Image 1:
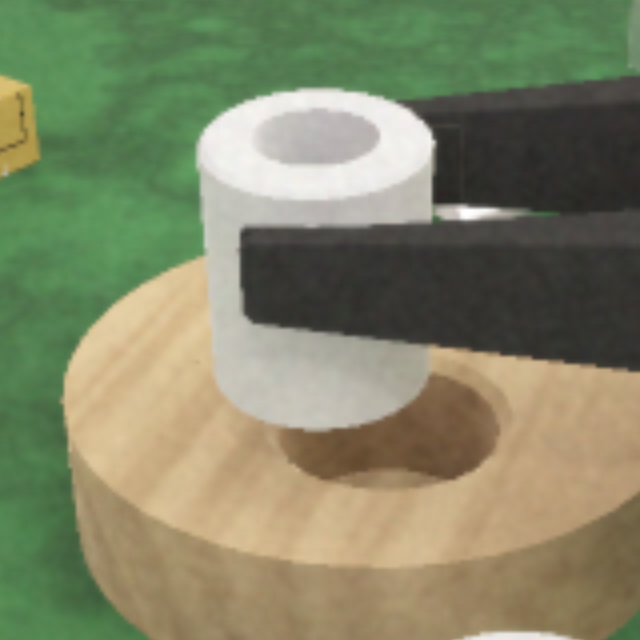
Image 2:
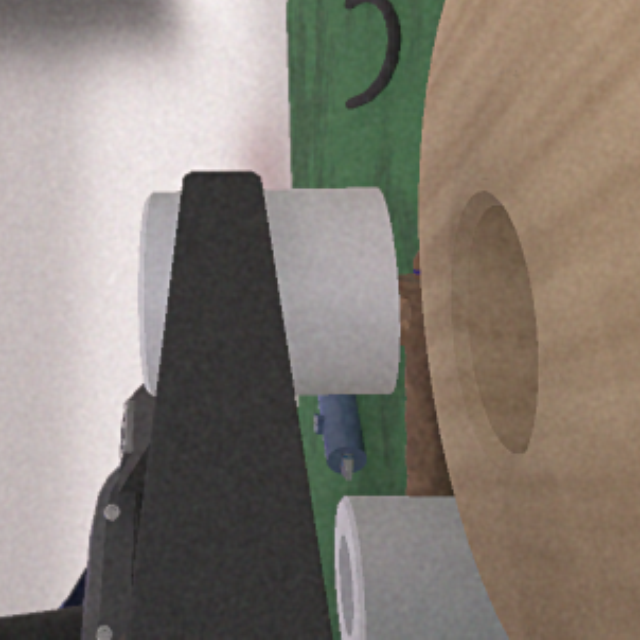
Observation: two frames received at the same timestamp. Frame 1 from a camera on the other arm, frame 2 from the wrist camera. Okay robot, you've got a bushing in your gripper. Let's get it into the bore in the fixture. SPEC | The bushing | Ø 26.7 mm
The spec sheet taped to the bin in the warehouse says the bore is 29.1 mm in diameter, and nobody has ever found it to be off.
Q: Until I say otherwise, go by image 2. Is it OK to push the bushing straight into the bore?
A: No. Tilt the bushing's tail end 2.5 deg toward the viewer, pivoting on its leading end. Move the bushing 4 mm toward the bottom of the picture and 9 mm toward the viewer. Then slide it straight in.

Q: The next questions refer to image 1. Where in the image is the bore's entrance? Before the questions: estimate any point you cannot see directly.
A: (387, 415)

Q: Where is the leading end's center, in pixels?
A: (322, 364)

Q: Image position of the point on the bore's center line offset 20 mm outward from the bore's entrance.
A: (387, 280)

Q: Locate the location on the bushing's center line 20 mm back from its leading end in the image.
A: (318, 223)

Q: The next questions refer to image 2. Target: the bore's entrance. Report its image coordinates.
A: (488, 324)

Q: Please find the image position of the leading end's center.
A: (381, 288)

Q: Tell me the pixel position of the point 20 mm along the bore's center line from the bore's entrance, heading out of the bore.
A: (324, 323)

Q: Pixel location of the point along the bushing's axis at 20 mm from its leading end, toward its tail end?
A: (231, 290)

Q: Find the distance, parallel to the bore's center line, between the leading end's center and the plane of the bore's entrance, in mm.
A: 11 mm

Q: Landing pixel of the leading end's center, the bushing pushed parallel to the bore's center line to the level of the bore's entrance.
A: (465, 288)

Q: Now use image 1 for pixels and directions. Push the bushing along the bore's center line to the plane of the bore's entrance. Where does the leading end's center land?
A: (324, 439)

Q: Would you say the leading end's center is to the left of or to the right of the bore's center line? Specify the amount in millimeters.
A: 8 mm left

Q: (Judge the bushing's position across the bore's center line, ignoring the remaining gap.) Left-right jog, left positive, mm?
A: -8 mm
